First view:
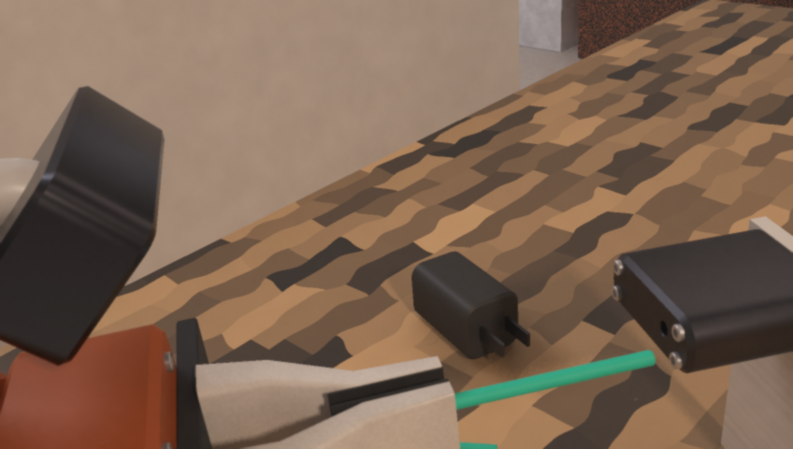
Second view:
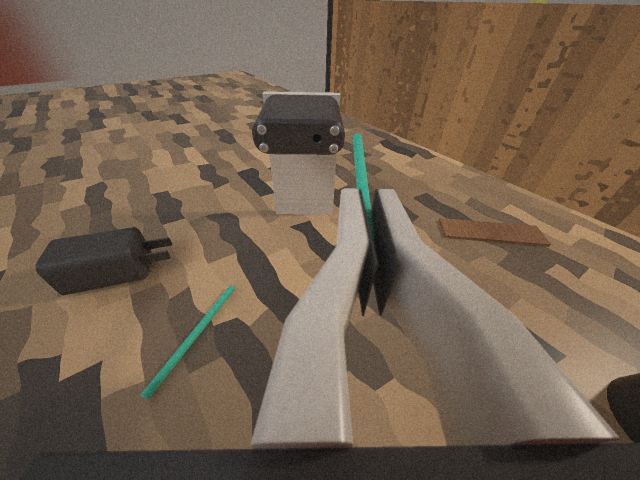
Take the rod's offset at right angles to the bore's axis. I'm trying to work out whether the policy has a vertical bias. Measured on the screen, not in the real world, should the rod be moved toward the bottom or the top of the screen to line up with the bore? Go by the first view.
Top
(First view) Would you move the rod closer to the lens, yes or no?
No
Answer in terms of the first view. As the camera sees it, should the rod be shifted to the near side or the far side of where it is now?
the far side
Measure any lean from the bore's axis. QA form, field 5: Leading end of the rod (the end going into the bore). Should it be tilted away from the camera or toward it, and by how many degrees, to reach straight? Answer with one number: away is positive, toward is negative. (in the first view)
6°
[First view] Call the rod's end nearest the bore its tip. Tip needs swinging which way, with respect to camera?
Away from the camera.
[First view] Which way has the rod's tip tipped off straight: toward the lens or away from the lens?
Toward the lens, by 6°.
